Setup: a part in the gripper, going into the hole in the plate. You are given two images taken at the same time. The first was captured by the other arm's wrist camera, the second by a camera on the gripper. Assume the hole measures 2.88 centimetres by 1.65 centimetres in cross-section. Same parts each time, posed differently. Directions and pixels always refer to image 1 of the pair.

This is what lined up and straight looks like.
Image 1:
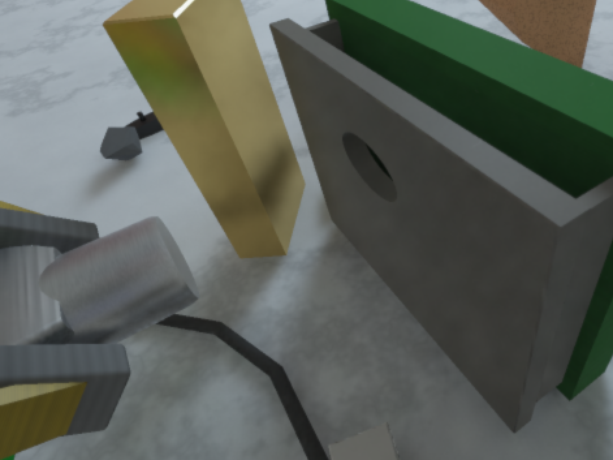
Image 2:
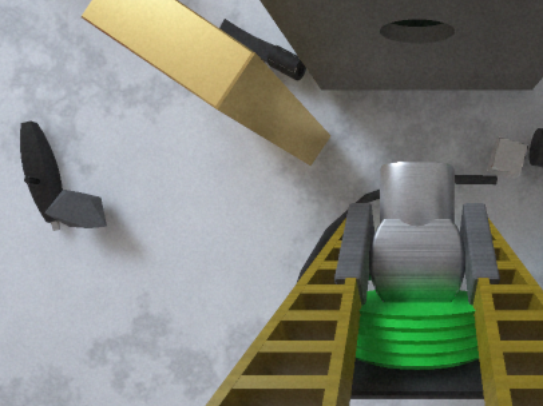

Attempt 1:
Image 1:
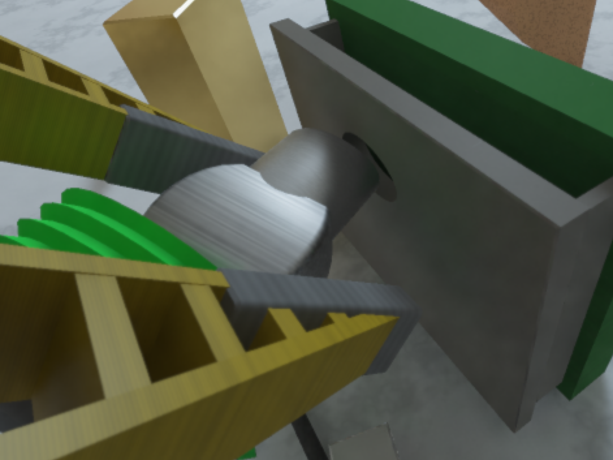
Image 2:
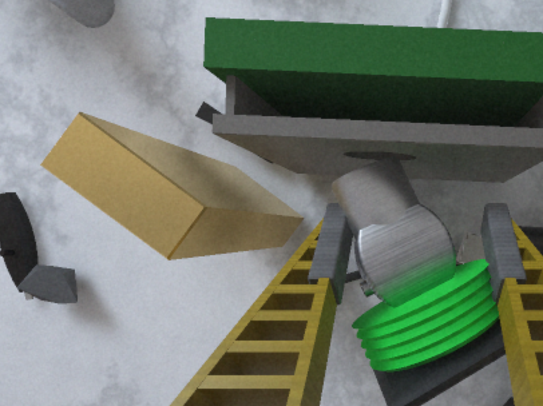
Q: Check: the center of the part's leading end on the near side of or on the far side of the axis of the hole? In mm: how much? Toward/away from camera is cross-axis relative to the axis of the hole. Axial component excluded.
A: far side, 2.8 mm
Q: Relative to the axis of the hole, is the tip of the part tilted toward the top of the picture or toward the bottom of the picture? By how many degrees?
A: up, 16 degrees
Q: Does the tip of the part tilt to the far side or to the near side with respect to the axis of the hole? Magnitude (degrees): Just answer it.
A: far side, 23 degrees

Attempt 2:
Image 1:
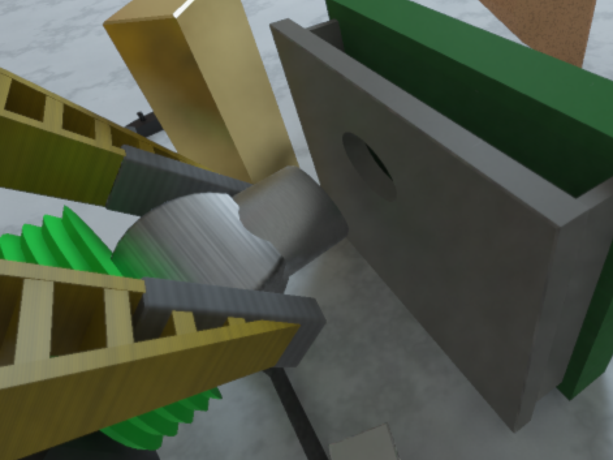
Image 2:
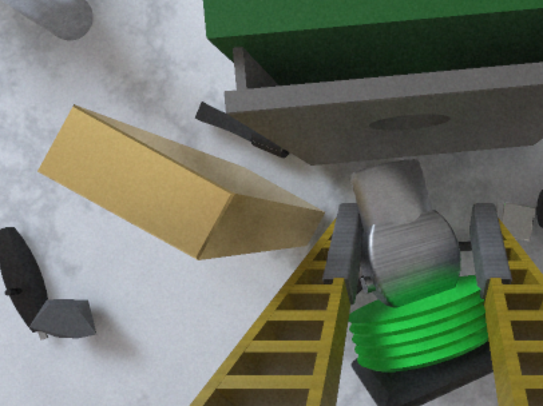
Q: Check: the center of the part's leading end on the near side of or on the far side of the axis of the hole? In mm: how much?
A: far side, 15.7 mm
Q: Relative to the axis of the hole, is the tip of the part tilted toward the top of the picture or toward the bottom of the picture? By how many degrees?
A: up, 6 degrees
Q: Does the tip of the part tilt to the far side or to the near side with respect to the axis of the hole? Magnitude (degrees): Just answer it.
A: far side, 8 degrees

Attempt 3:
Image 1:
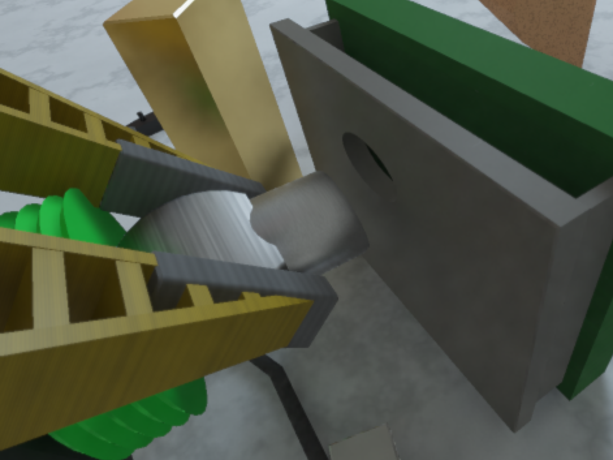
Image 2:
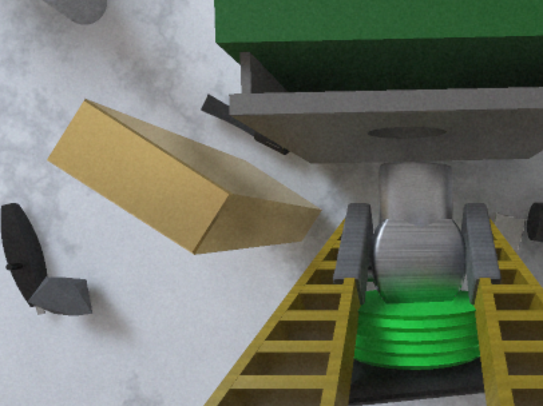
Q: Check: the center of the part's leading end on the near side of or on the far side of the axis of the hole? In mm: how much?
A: far side, 1.7 mm
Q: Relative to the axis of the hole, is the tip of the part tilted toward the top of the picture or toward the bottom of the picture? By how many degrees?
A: down, 1 degree
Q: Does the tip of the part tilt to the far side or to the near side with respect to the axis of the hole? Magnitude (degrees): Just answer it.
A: near side, 1 degree

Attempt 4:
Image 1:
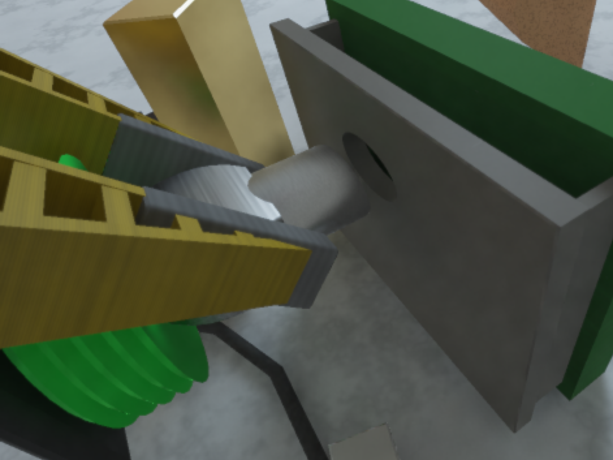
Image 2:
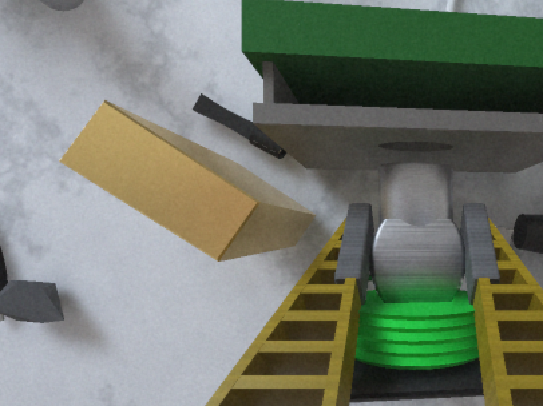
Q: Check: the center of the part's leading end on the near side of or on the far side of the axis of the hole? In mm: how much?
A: far side, 0.1 mm
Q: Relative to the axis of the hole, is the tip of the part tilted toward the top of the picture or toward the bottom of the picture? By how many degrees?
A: 0 degrees
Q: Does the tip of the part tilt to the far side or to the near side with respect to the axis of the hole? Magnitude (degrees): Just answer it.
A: 0 degrees

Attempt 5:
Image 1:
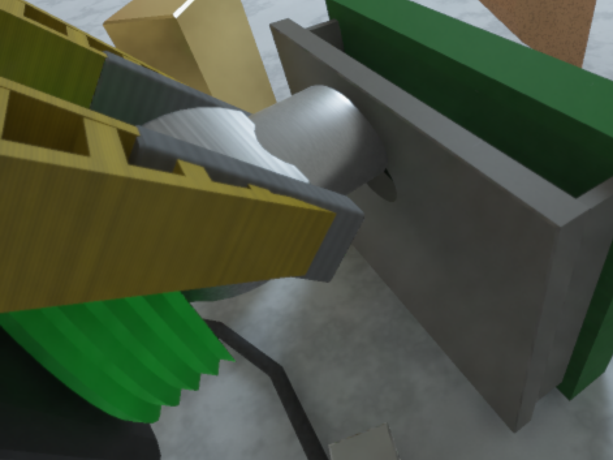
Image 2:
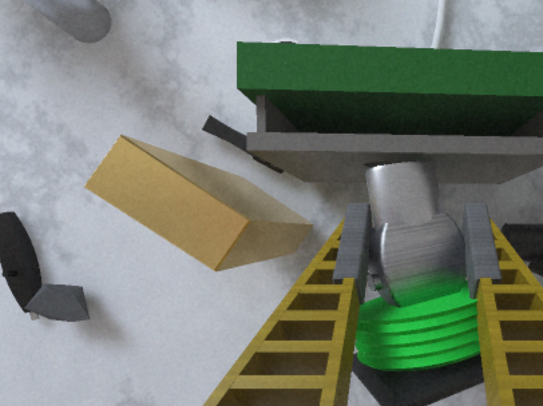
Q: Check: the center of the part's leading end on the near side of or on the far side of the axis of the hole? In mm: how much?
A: near side, 8.5 mm
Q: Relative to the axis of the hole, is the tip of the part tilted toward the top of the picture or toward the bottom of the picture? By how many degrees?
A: up, 6 degrees
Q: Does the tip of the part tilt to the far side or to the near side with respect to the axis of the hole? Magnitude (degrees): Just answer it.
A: far side, 9 degrees
